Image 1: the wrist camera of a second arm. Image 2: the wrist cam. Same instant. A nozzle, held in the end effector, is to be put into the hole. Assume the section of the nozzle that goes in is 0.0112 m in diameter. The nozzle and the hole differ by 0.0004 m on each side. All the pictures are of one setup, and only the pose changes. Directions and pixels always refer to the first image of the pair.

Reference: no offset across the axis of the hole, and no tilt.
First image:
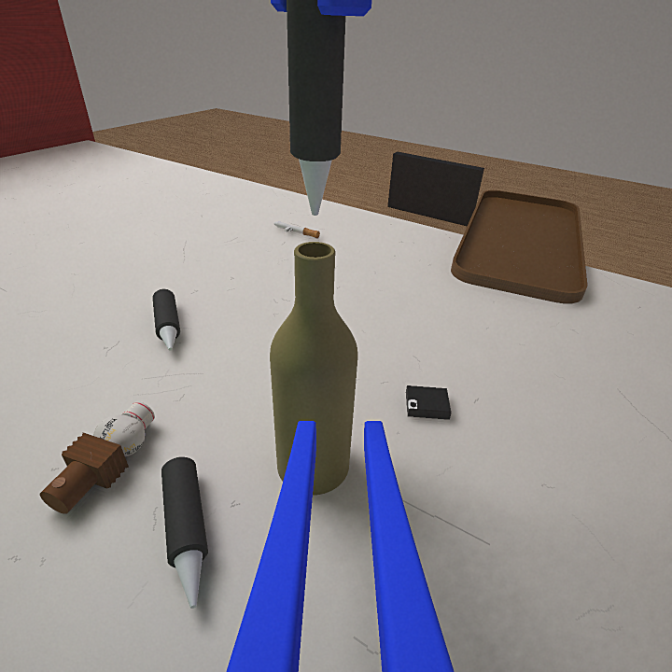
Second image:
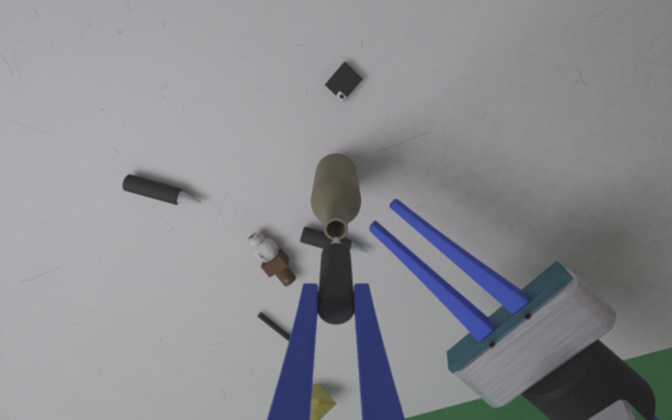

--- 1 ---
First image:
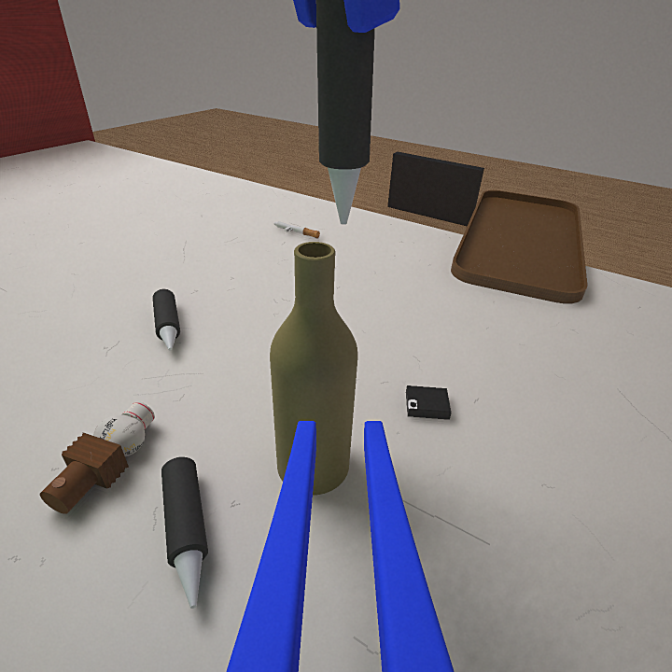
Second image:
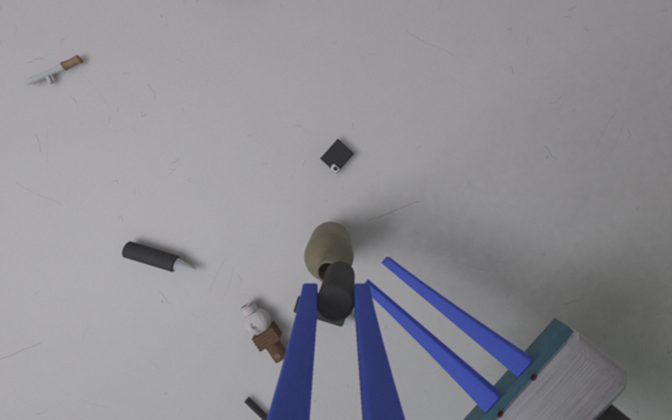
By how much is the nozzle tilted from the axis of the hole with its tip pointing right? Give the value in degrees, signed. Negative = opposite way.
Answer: 2
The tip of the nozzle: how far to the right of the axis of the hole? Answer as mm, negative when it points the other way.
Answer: 10
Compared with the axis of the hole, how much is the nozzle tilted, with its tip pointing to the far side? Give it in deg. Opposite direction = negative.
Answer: -3
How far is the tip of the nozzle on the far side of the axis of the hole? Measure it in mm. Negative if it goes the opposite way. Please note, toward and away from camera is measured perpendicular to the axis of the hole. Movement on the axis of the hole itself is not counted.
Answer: -3
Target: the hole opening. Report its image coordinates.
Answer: (314, 249)
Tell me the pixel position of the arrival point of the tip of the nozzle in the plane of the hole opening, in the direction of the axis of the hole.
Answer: (342, 254)
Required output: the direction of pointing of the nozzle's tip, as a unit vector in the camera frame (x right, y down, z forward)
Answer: [-0.01, 0.83, 0.55]

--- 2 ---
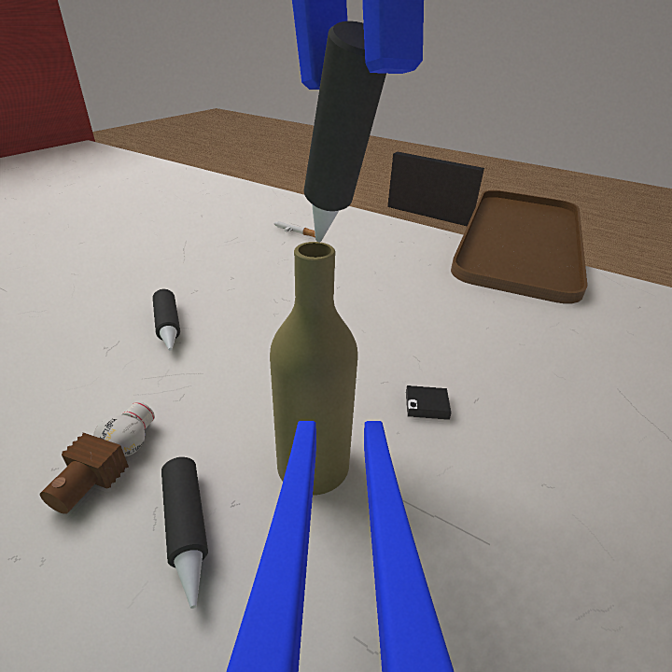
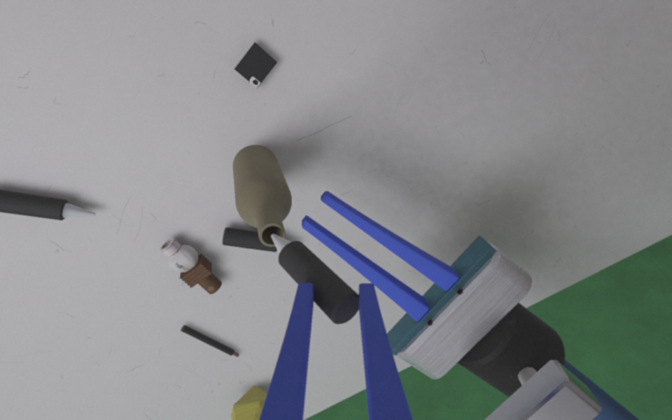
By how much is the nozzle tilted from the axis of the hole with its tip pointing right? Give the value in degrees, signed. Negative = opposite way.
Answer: -8
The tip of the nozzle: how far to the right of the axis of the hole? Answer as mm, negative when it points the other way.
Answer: 1
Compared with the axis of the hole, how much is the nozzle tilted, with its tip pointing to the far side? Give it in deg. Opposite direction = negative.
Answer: 20
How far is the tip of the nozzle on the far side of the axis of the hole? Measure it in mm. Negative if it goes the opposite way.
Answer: 1
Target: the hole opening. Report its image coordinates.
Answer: (314, 249)
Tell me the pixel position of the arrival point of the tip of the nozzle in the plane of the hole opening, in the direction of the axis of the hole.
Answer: (318, 248)
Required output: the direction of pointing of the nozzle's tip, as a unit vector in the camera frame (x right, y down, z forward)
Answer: [-0.19, 0.55, 0.81]

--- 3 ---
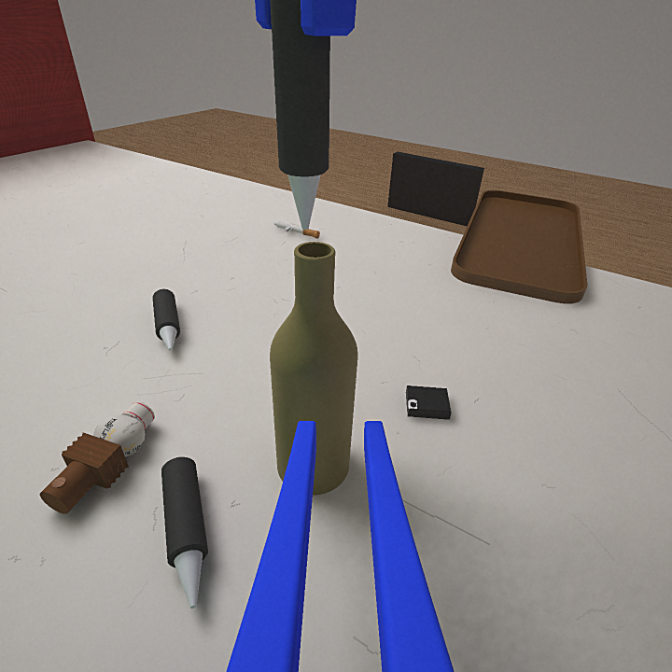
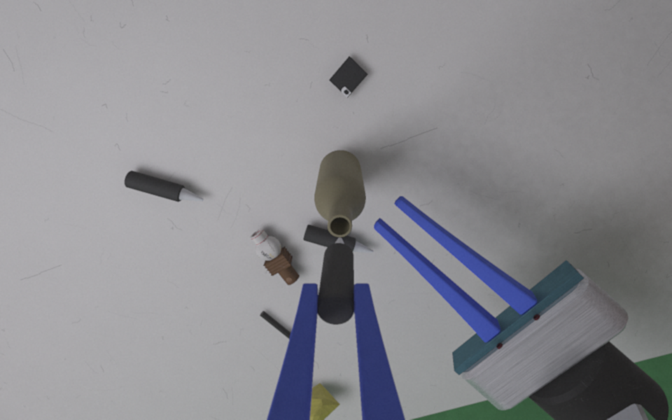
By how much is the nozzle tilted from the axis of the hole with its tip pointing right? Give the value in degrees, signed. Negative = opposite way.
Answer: 1
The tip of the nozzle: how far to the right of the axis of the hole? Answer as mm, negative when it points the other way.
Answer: -3
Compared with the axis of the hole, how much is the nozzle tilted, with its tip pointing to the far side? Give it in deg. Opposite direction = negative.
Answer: -1
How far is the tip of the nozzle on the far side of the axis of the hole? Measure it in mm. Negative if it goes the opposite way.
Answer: -2
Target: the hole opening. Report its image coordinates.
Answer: (314, 249)
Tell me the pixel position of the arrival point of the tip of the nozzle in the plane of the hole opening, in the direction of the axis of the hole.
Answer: (305, 252)
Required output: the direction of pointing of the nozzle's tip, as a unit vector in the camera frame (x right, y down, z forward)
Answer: [-0.02, 0.82, 0.57]
